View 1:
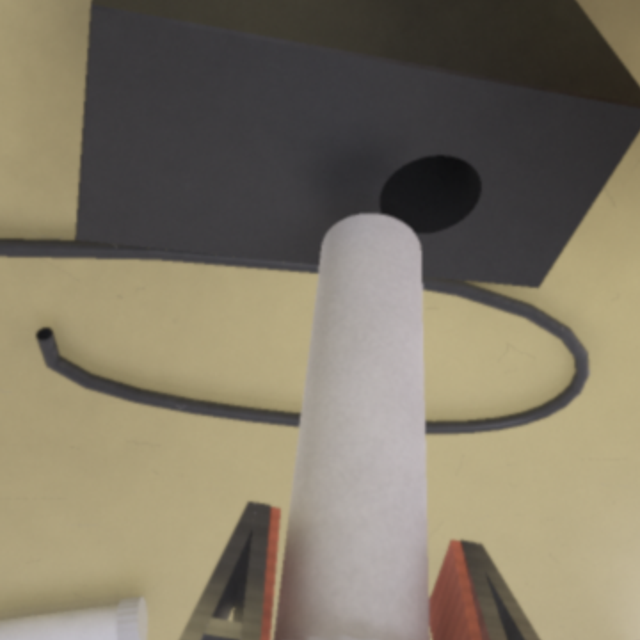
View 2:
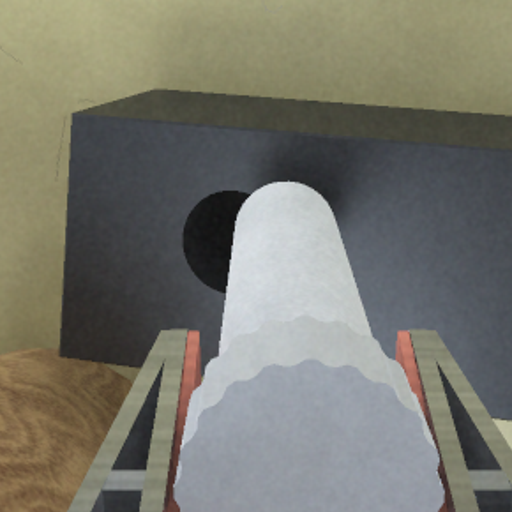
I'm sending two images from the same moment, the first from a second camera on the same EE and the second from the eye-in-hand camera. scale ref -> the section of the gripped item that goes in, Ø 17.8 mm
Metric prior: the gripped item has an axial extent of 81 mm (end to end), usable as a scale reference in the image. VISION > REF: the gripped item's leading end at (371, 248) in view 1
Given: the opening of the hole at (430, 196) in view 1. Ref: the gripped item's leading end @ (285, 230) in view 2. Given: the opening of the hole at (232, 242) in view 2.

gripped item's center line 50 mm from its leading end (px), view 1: (358, 501)
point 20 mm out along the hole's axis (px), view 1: (455, 272)
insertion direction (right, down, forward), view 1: [-0.11, -0.68, 0.72]
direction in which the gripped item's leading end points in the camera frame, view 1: [0.08, -0.65, 0.76]
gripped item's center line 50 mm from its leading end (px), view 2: (295, 343)
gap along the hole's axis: 9.9 mm
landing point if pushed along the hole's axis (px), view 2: (294, 217)
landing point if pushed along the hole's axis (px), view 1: (363, 212)

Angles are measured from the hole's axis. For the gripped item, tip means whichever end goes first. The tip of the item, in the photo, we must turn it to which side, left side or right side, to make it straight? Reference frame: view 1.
left

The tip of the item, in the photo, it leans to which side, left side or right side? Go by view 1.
right

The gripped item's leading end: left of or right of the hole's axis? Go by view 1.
left

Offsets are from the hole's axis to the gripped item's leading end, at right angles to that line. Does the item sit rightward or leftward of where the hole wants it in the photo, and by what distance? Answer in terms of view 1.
Leftward, 13.1 mm

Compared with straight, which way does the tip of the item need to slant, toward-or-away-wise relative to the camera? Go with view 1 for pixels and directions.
Toward the camera
